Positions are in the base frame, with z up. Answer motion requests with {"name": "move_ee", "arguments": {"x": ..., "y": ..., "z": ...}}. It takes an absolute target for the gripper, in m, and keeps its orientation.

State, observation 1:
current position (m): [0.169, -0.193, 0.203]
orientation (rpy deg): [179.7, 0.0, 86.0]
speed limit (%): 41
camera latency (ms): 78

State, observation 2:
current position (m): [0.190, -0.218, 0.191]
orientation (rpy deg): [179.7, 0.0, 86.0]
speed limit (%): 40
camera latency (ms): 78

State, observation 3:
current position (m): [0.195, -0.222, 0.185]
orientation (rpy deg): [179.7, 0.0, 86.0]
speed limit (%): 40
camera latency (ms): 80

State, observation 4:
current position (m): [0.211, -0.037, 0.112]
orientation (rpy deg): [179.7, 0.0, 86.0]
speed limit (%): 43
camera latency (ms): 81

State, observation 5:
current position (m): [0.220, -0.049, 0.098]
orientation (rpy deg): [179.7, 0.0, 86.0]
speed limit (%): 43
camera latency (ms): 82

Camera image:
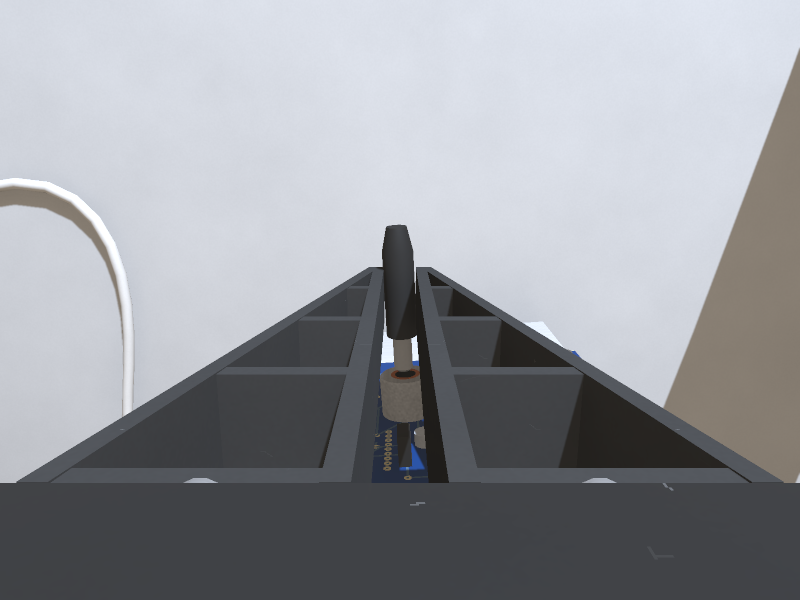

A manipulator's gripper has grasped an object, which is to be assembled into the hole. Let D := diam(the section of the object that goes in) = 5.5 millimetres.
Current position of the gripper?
[0.220, -0.049, 0.098]

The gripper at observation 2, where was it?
[0.190, -0.218, 0.191]
